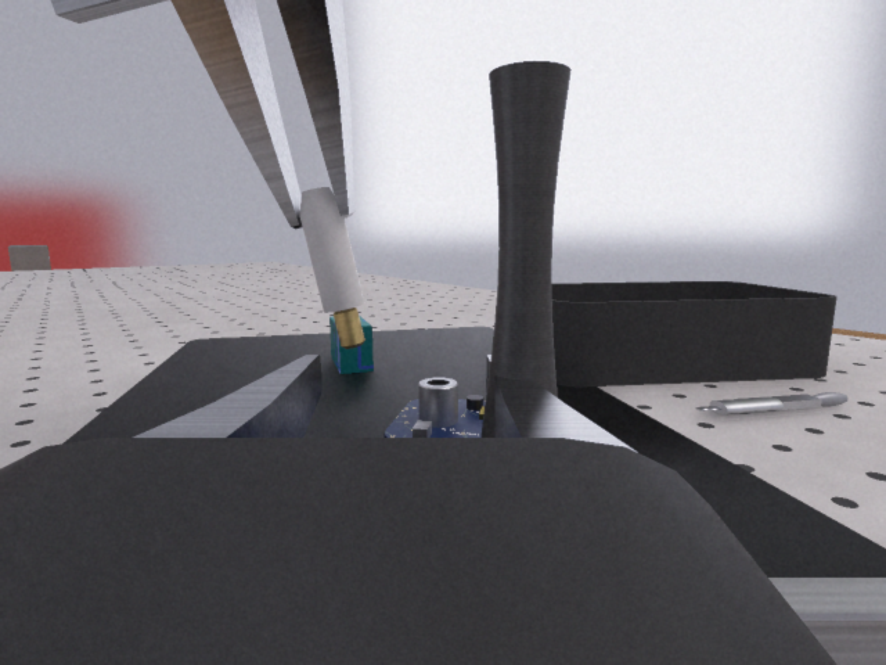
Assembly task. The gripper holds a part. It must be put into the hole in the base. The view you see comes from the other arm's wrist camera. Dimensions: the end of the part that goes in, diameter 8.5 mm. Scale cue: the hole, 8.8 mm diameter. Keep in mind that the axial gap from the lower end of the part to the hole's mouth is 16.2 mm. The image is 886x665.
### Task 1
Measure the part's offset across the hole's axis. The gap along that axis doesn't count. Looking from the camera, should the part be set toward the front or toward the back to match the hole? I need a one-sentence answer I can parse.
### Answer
It should be set toward the back.

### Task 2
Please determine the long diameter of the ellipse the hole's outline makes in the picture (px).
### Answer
23 px

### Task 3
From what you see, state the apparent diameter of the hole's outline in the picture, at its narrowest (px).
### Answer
6 px

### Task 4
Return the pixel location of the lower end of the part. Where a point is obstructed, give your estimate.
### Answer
x=353, y=346

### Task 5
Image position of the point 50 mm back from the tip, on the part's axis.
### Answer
x=318, y=202

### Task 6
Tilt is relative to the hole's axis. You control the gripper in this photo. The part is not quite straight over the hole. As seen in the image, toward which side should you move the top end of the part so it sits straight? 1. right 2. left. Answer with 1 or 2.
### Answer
1

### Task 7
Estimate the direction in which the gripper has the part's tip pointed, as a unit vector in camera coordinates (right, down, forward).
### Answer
[0.20, 0.96, 0.19]

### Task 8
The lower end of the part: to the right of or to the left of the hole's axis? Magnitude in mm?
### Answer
left, 30.3 mm

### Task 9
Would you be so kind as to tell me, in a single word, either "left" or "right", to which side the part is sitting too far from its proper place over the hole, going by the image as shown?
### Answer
left

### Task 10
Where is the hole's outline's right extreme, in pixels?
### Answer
x=449, y=382

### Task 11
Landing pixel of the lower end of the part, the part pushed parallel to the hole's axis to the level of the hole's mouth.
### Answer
x=355, y=390

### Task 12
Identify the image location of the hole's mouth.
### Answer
x=438, y=382

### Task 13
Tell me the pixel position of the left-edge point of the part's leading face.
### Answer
x=345, y=348
